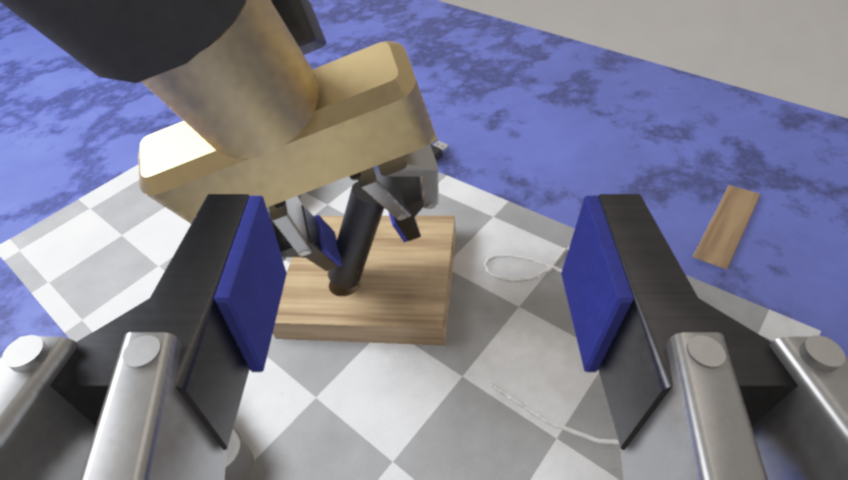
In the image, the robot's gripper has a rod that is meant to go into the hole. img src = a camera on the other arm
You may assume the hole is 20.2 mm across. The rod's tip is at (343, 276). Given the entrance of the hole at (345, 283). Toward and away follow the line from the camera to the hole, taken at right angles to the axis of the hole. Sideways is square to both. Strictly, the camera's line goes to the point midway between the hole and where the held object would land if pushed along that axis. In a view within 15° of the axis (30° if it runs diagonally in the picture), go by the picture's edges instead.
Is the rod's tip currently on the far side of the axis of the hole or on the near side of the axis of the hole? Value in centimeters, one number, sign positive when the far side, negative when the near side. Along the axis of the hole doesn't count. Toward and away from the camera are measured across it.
0.07
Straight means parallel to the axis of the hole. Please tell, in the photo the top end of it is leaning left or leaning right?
right
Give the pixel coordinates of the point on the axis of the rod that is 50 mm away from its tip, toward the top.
(364, 211)
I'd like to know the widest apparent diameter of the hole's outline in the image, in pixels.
34 px
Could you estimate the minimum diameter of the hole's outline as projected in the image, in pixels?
25 px
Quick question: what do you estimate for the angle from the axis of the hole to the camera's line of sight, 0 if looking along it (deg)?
42°
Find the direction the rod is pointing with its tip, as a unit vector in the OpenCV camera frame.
[-0.31, 0.73, 0.61]
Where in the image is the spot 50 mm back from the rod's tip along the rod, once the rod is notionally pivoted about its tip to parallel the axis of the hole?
(322, 213)
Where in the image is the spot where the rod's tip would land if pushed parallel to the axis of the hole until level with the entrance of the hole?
(345, 282)
